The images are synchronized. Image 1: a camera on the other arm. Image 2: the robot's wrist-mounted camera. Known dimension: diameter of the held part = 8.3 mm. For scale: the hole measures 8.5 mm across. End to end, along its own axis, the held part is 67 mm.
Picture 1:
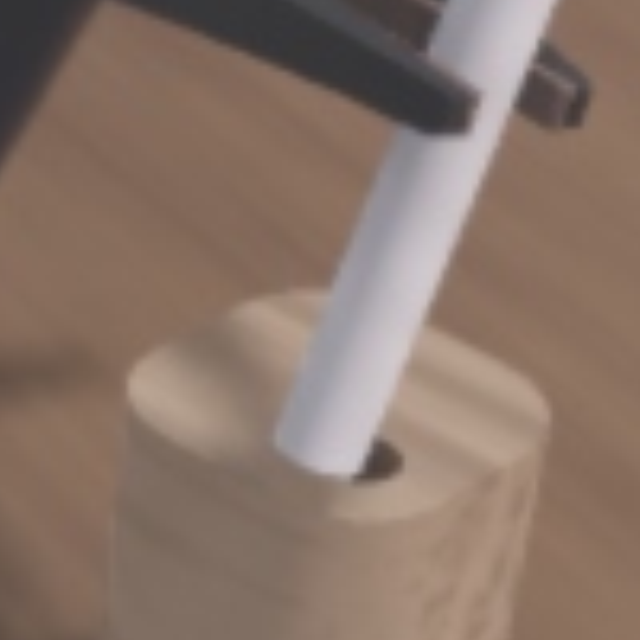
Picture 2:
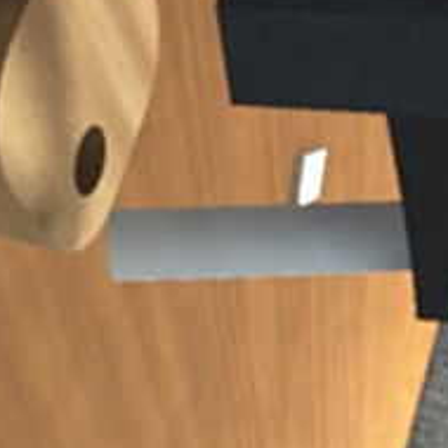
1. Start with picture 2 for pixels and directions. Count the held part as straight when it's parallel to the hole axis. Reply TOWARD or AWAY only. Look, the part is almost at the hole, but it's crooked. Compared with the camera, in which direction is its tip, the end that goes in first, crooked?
TOWARD
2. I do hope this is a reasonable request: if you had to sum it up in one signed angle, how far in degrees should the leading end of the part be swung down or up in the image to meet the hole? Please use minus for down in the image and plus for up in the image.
+13°
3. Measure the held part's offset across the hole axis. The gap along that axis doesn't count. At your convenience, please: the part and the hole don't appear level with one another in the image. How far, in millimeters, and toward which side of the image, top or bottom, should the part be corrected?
Toward the top, 9.0 mm
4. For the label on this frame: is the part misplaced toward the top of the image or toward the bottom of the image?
Bottom
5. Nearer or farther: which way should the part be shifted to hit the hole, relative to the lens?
Farther
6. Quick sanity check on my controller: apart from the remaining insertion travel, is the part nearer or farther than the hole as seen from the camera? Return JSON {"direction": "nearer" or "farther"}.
{"direction": "nearer"}
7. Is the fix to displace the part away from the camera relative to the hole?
Yes
